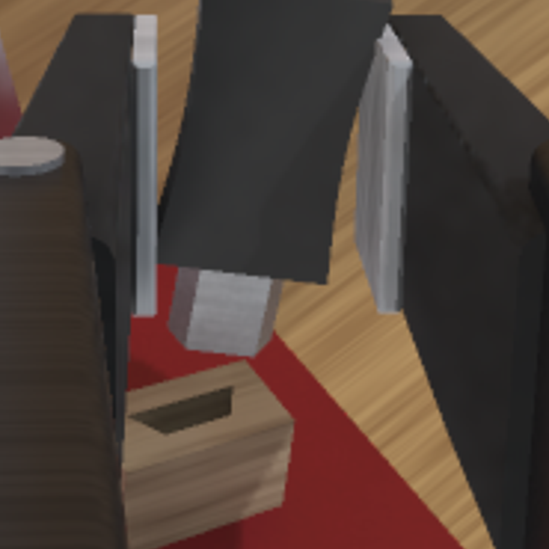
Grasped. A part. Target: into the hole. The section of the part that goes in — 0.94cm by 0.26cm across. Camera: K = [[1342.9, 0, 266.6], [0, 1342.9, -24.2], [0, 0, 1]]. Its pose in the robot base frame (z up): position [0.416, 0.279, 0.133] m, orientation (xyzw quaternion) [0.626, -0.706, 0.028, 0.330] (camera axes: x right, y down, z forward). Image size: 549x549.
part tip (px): [219, 344]
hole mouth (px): [189, 412]
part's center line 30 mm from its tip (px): [284, 35]
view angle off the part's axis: 56°
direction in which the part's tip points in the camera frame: [-0.19, 0.93, 0.33]
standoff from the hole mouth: 10.5 mm
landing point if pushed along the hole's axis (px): [207, 439]
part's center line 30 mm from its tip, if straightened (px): [256, 37]

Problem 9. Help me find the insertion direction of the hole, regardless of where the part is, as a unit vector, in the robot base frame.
[-0.99, 0.13, 0.00]

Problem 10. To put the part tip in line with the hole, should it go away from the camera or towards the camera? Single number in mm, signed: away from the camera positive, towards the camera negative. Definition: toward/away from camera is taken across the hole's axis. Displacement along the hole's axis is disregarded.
3.3

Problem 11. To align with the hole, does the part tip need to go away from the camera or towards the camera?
away

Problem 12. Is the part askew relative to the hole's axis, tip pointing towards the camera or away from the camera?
towards

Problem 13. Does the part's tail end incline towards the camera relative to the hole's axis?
no

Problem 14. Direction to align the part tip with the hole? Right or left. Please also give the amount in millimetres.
left, 2.0 mm

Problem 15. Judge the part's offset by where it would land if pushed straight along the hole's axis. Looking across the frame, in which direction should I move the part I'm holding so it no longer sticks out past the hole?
To the left.

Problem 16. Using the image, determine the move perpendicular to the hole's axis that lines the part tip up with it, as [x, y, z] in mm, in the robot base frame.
[0.0, -0.1, -3.9]

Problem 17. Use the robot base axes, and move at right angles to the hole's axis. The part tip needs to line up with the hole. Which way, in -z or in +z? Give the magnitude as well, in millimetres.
-z, 3.9 mm

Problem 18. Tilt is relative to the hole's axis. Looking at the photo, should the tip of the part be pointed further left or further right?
It should be pointed further right.

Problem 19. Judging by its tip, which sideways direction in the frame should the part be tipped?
Right

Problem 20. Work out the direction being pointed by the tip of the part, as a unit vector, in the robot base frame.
[-0.98, 0.21, 0.00]

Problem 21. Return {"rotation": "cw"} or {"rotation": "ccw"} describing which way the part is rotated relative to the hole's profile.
{"rotation": "cw"}
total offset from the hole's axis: 3.9 mm
